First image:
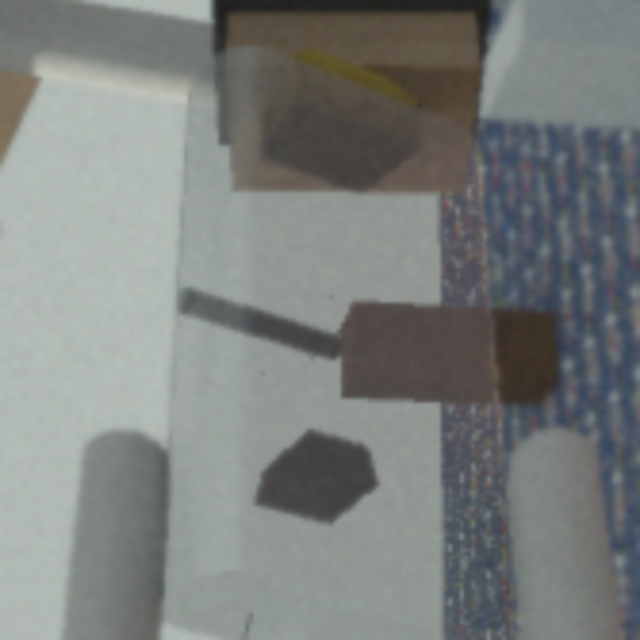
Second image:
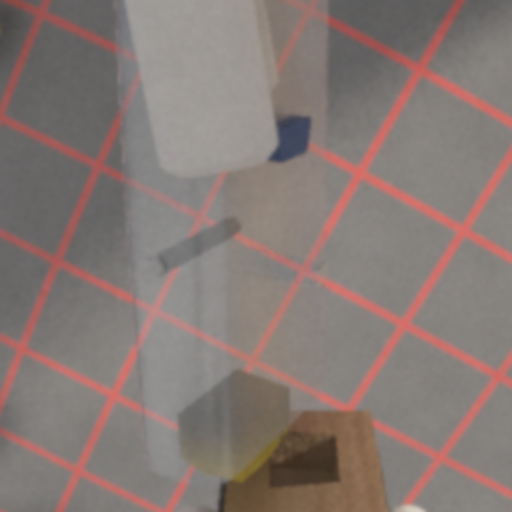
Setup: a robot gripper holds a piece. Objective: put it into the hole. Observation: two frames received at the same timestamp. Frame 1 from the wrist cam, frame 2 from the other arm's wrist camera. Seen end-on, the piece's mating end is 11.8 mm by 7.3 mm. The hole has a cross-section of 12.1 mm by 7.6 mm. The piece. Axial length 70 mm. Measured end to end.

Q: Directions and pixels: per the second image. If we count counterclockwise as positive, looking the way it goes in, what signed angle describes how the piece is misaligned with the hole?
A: -29°
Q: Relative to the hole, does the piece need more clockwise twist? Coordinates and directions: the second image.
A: No.
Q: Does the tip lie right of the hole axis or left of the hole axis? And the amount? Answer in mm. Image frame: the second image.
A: left, 7.2 mm
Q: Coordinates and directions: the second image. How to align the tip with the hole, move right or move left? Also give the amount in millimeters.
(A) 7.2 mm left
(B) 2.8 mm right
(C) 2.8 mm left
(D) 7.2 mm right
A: D
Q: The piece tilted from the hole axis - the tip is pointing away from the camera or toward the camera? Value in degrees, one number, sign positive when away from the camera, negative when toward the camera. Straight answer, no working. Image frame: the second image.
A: 0
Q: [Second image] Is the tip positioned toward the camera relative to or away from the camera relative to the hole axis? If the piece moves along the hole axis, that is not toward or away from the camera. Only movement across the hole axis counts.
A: toward
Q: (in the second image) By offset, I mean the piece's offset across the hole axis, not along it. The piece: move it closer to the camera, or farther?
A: Farther
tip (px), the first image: [334, 76]
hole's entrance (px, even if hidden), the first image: [350, 131]
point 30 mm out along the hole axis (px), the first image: [356, 427]
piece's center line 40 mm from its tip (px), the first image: [339, 499]
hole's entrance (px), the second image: [304, 457]
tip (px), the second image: [239, 464]
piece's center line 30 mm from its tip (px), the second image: [233, 199]
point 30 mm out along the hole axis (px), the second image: [307, 195]
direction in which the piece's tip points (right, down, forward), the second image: [0.00, 0.87, 0.49]
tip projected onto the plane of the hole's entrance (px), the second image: [239, 465]
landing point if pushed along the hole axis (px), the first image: [334, 75]
